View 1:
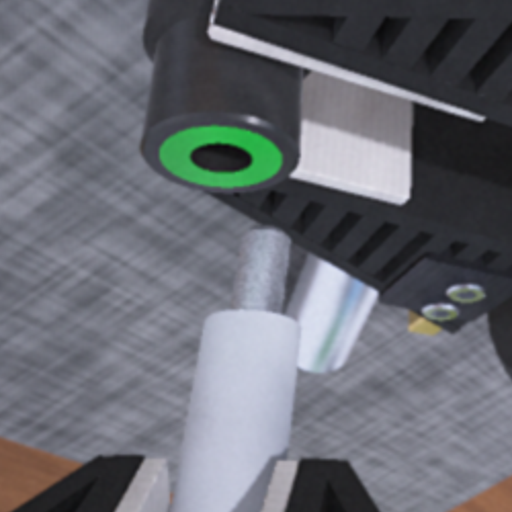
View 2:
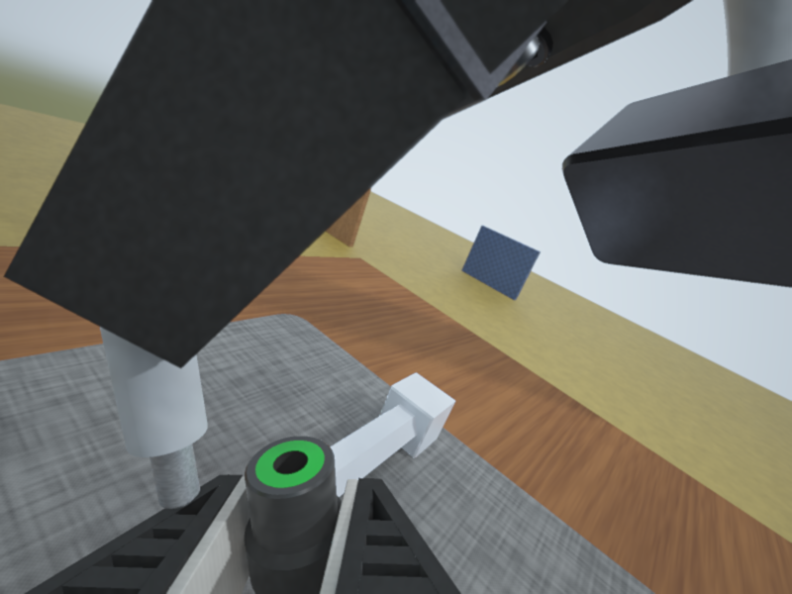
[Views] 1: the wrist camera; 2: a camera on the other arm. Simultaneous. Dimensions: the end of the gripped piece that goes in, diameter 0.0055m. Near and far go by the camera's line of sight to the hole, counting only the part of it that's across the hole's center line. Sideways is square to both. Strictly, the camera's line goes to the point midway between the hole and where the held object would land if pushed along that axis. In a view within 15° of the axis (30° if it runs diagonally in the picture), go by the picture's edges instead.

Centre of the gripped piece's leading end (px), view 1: [267, 232]
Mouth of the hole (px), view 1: [221, 158]
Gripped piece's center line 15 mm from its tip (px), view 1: [248, 363]
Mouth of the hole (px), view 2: [290, 462]
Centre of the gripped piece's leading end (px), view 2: [180, 499]
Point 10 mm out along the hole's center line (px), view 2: [285, 412]
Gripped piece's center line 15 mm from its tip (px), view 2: [164, 410]
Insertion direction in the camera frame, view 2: [0.00, 0.95, 0.30]
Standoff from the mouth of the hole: 0.3 mm
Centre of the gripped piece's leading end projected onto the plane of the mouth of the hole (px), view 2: [181, 500]
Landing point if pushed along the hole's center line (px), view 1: [267, 230]
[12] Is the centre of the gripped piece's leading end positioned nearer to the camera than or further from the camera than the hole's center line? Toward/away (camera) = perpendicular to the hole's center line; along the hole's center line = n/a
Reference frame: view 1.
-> Further
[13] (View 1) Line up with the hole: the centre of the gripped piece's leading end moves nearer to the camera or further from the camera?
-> Nearer
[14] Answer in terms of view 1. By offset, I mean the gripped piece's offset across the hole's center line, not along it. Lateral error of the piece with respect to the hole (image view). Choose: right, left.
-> Right
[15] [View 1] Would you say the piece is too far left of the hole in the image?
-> No
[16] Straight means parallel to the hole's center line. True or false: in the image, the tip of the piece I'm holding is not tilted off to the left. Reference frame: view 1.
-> True
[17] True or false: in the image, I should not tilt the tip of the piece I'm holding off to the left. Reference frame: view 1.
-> False
